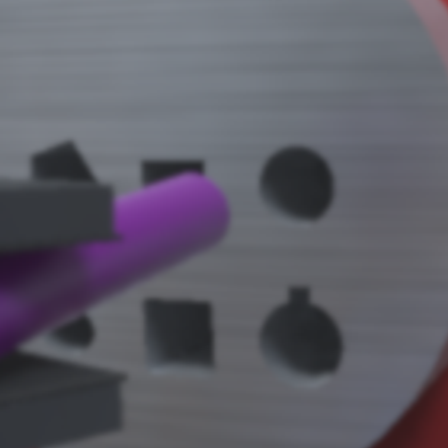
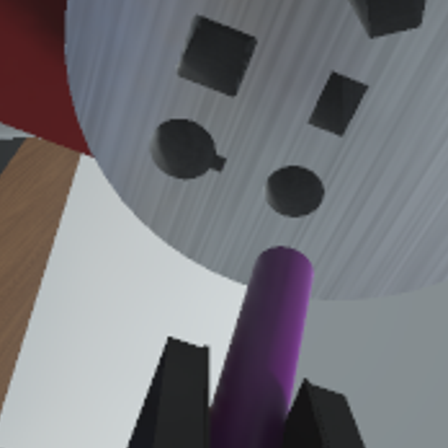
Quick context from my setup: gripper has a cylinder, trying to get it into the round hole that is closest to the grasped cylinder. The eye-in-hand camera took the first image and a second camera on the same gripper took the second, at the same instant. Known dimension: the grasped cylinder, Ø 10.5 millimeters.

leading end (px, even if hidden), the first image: (196, 212)
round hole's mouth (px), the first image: (296, 185)
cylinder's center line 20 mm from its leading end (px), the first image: (125, 242)
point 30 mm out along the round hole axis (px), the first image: (223, 202)
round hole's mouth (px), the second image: (293, 192)
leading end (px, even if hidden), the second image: (284, 269)
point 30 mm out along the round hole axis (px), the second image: (284, 280)
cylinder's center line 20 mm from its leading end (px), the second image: (266, 343)
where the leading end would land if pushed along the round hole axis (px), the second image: (294, 177)
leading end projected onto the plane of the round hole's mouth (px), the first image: (277, 194)

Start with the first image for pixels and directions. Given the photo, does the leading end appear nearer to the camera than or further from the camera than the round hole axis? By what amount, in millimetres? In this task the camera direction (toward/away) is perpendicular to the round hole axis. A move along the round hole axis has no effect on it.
3 mm further

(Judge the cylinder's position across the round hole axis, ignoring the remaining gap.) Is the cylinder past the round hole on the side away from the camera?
Yes

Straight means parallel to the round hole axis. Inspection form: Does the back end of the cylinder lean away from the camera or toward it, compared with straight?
The back end leans 3° away from the camera.

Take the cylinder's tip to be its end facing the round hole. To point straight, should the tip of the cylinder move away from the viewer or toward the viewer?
away
